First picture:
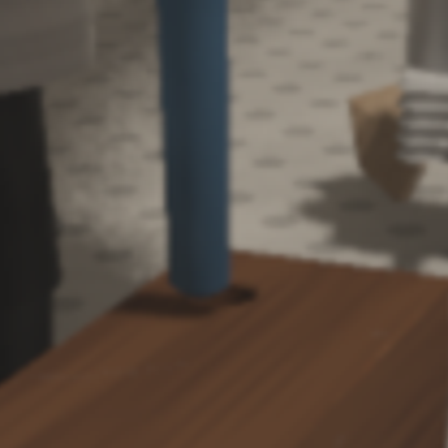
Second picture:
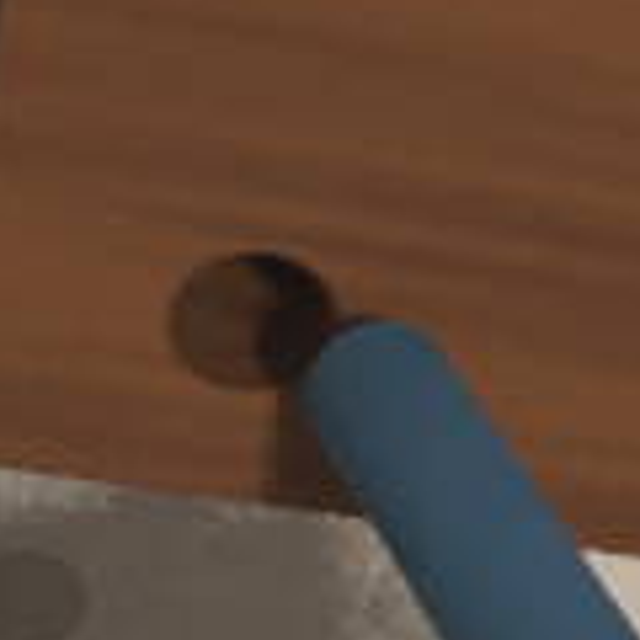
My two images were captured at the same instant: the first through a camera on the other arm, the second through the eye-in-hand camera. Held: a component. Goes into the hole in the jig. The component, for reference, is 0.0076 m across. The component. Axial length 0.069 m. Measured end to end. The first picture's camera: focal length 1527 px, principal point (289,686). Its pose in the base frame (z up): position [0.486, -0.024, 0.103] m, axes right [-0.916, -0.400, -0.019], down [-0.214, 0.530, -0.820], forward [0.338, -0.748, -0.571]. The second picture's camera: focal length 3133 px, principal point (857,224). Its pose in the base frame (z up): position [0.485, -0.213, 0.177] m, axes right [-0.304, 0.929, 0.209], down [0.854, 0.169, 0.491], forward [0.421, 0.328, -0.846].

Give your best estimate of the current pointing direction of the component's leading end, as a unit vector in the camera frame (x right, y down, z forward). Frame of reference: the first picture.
[-0.02, 0.68, 0.74]

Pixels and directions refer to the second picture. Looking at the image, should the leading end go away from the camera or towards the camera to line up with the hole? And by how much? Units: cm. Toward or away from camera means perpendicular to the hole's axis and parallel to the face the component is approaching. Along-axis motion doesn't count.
Towards, 0.20 cm

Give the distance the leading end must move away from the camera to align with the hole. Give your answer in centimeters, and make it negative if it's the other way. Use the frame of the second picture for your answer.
-0.20

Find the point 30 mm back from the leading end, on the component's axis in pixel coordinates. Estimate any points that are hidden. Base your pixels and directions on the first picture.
(193,39)

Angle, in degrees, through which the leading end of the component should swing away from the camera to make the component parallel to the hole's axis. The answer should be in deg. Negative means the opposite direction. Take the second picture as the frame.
-3

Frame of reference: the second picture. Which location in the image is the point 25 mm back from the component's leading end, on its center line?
(526,620)

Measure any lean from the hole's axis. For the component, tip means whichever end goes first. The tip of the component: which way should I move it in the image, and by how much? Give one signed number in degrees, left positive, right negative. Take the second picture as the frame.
-12°

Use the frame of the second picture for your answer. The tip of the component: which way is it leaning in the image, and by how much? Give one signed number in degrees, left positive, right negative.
12°

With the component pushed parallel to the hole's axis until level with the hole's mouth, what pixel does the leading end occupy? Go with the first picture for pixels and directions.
(200,310)

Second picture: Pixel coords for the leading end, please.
(370,376)

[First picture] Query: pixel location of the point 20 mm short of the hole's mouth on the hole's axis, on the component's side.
(214,127)

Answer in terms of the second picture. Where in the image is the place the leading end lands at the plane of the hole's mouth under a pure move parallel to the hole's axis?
(366,346)

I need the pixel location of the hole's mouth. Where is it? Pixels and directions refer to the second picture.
(252,328)

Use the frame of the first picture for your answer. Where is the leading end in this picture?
(199,286)

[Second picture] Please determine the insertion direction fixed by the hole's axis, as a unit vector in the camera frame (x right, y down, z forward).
[-0.21, -0.49, 0.85]

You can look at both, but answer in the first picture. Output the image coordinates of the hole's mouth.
(222,293)

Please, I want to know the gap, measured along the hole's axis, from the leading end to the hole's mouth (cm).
0.29 cm
